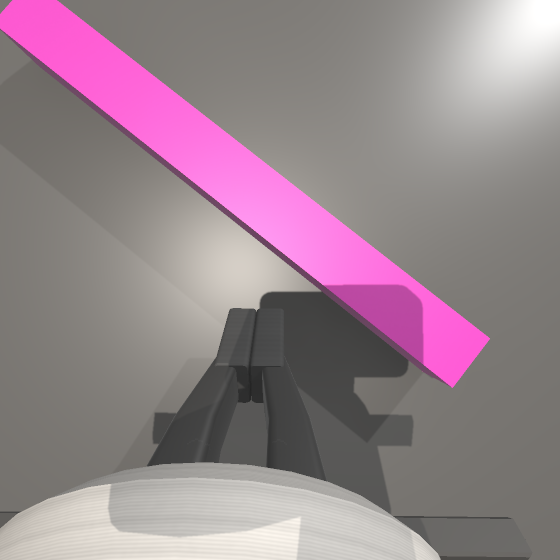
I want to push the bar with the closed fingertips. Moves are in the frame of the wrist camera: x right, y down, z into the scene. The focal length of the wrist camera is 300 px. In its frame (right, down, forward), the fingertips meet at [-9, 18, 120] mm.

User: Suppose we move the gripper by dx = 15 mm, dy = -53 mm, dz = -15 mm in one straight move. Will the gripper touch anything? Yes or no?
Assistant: Yes

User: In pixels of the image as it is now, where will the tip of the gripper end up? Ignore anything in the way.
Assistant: [295, 179]
